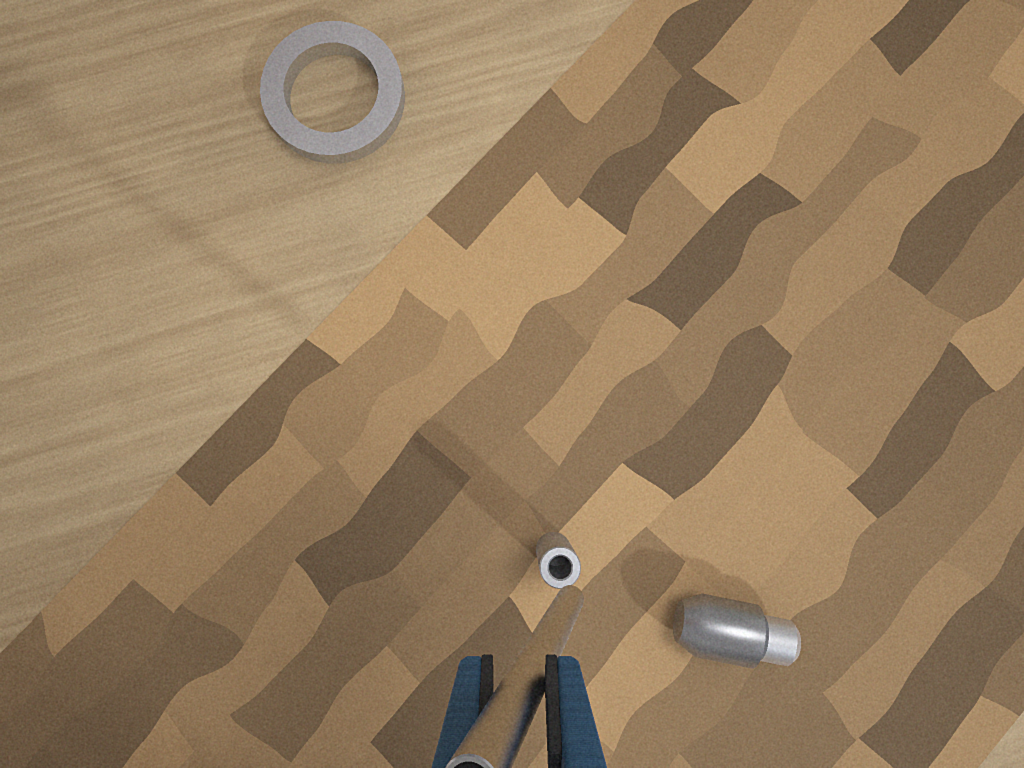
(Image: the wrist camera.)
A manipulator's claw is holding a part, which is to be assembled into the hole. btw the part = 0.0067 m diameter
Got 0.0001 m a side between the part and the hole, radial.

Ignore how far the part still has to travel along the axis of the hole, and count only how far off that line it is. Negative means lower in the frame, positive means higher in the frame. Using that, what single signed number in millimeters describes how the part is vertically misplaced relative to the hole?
-1.3 mm
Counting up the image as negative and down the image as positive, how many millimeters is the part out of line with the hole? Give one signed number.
+1.3 mm
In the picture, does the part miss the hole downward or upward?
It misses downward in the picture.
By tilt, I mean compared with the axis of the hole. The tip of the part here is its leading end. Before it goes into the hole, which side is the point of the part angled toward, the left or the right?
It's angled toward the right.
